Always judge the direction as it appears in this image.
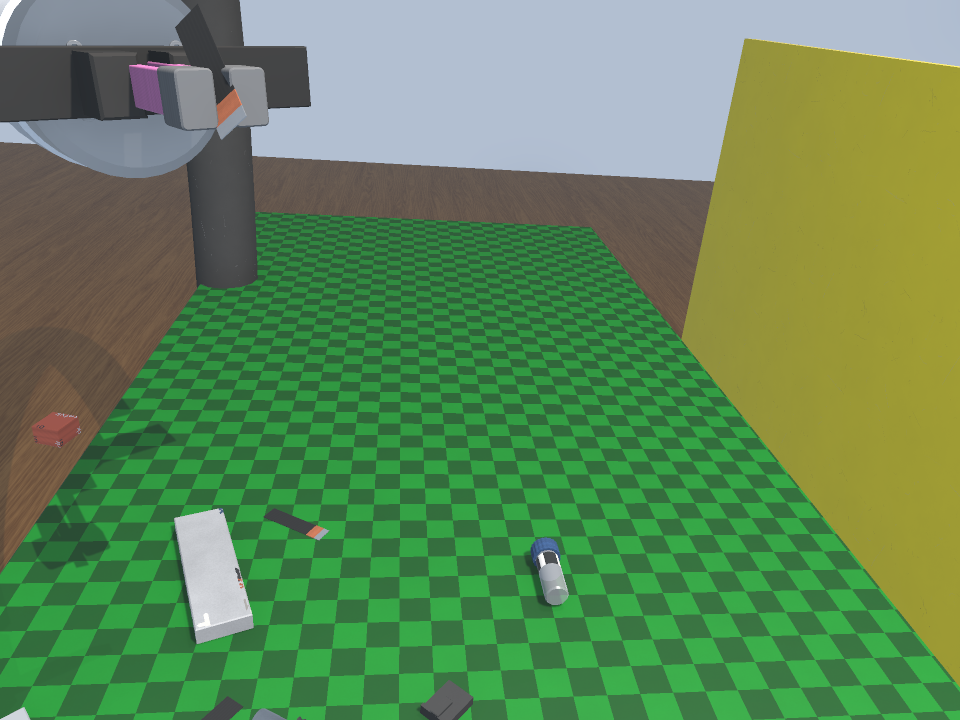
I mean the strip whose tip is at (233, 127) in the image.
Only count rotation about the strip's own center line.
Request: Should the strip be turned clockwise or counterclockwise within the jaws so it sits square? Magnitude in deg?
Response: counterclockwise, 32°
